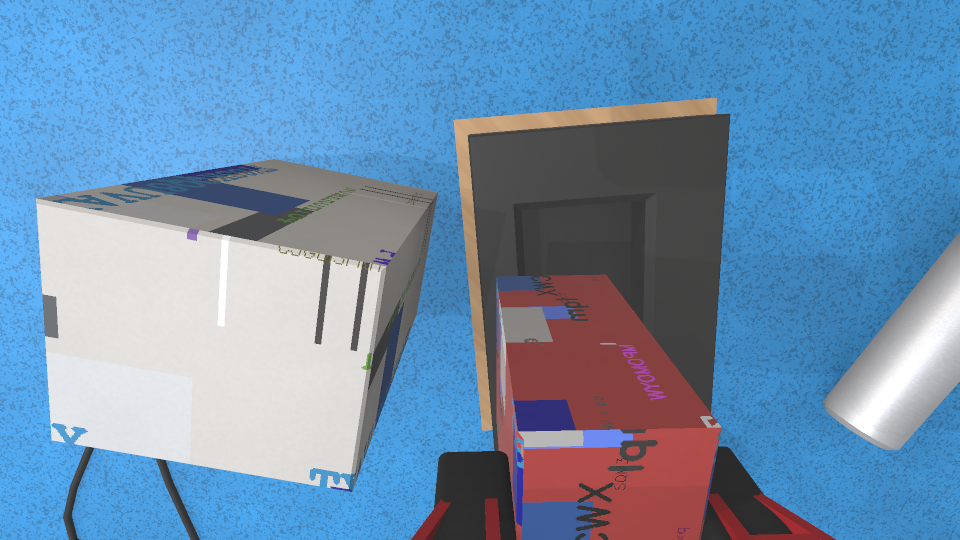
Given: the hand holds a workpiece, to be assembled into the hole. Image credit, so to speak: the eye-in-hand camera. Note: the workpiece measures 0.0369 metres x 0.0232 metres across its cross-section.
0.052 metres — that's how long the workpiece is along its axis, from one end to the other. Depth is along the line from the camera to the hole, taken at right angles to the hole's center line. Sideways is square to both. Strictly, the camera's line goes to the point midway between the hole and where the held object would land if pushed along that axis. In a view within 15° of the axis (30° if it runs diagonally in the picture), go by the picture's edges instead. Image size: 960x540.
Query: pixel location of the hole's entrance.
[586, 292]

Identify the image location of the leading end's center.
[547, 351]

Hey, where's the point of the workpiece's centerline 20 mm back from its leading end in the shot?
[563, 404]

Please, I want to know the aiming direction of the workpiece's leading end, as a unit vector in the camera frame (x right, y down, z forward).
[-0.02, -0.34, 0.94]

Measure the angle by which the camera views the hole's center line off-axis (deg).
22.6

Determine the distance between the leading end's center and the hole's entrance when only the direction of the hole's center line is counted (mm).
15.5

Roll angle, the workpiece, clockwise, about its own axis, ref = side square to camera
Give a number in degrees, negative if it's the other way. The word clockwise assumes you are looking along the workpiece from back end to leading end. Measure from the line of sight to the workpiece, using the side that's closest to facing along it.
+16.7

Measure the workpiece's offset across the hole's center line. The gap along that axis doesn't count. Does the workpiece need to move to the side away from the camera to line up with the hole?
No

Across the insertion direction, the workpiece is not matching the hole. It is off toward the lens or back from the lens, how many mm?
Back from the lens, 3.3 mm.

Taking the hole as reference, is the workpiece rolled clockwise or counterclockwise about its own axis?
Clockwise

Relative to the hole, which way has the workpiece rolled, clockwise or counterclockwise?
Clockwise

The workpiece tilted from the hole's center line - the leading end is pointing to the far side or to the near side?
Near side

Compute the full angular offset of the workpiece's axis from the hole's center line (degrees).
3.2
